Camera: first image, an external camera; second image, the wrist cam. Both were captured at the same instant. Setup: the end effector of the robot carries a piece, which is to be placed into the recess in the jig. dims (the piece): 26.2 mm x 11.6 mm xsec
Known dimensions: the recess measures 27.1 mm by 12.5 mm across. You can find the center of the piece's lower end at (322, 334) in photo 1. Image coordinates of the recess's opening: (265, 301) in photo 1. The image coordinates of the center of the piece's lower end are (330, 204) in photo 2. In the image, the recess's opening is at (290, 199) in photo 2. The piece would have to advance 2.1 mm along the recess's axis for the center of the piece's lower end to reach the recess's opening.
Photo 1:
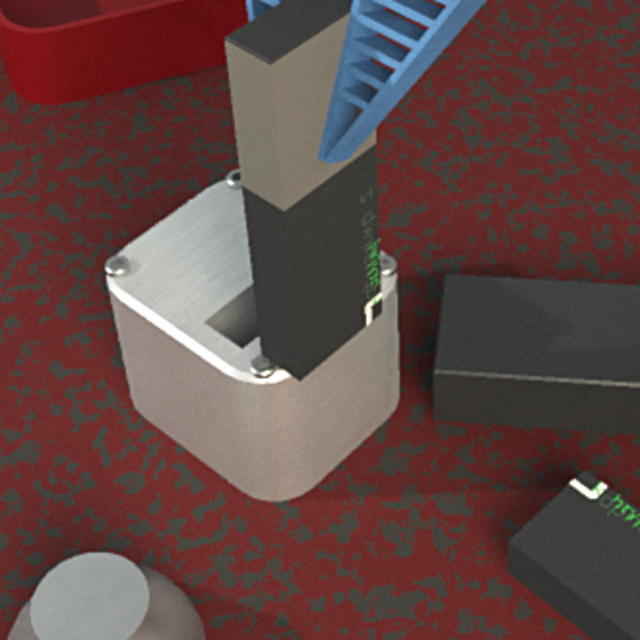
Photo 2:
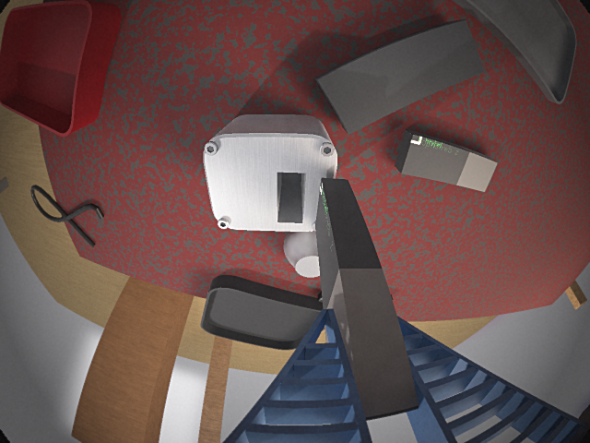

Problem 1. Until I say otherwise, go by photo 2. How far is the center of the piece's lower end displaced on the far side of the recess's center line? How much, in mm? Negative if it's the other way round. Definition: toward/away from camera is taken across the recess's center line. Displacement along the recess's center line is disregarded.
3
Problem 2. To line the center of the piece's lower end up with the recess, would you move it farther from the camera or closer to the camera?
Closer
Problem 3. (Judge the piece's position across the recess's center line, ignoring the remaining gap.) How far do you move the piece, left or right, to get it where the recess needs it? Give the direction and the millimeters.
18 mm left
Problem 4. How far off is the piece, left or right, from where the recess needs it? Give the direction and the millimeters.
18 mm right
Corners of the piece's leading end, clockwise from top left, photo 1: (261, 355), (343, 288), (382, 313), (300, 382)
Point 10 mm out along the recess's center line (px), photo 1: (262, 270)
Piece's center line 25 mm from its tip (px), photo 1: (316, 252)
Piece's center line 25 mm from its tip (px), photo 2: (338, 241)
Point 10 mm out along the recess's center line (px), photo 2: (290, 212)
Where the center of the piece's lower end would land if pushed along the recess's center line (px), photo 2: (330, 201)
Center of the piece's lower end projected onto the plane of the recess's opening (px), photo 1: (323, 340)
